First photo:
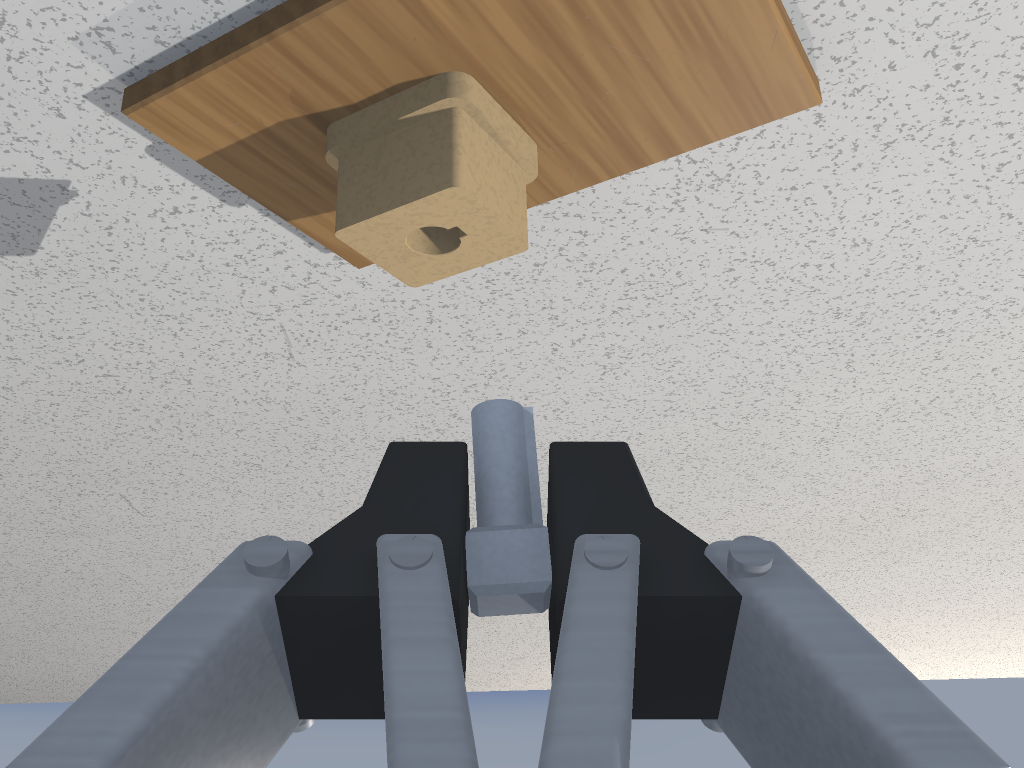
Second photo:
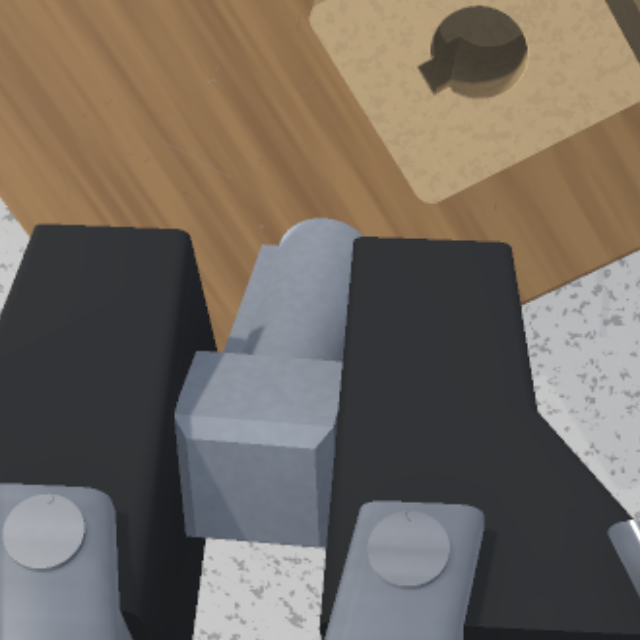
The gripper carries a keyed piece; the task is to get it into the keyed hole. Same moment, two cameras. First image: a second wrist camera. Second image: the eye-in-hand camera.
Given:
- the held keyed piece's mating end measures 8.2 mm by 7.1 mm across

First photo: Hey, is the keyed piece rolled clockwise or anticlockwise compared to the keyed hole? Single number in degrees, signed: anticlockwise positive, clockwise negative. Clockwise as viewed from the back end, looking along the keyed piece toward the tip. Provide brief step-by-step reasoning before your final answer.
Across its tip, its midline runs from [466, 413] to [528, 410]
Matched to the keyed hole, that would run from [471, 421] to [523, 402]
So it's rolled about 31° clockwise
Final answer: -31
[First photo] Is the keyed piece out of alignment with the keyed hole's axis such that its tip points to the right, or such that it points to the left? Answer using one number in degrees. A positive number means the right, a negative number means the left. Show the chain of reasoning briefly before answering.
Tip at [497, 412]
20 mm back along its center line: [507, 554]
If it were straight, that would be at [501, 560]
The difference has a component of 5.7 px to the right
At about 8.07 px/mm, that's 5.7 / 8.07 = 0.7 mm
Its back end leans asin(0.7 / 20) = 2° that way, so its tip points to the left
Final answer: -2
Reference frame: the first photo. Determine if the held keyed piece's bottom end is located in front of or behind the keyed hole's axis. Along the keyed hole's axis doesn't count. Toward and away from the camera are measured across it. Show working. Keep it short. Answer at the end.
The first photo: tip at [497, 412], keyed hole at [433, 241]
The second photo: tip at [326, 259], keyed hole at [479, 53]
Let g be the gap along the axis, d the offset away from the first photo's camera, and s the offset to the right in the first photo
s ≈ 8.8 mm
In the first photo it looks 22.3 mm out along the axis: 0.85 g + 0.52 d - 0.02 s = 22.3
In the second photo it looks 16.3 mm out along the axis: 0.35 g - 0.93 d + 0.1 s = 16.3
Solving: g = 29.7 mm, d = -5.4 mm
Final answer: in front
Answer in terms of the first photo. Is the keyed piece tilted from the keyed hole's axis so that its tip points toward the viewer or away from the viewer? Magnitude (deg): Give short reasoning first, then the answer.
Tip at [497, 412]
20 mm back along its center line: [507, 554]
If it were straight, that would be at [501, 560]
The difference has a component of 4.7 px toward the viewer
At about 1.93 px/mm, that's 4.7 / 1.93 = 2.4 mm
Its back end leans asin(2.4 / 20) = 7° that way, so its tip points away from the viewer
Final answer: 7 degrees away
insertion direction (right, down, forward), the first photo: [-0.03, -0.92, 0.40]
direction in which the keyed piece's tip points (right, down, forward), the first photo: [-0.07, -0.86, 0.50]
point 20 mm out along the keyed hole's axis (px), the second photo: [462, 147]
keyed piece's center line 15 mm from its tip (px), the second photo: [287, 383]
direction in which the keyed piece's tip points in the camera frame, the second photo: [0.13, -0.62, 0.77]
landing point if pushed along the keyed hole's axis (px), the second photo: [372, 105]
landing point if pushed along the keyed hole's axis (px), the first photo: [493, 221]
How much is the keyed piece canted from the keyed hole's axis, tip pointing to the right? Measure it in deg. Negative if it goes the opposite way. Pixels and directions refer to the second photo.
1
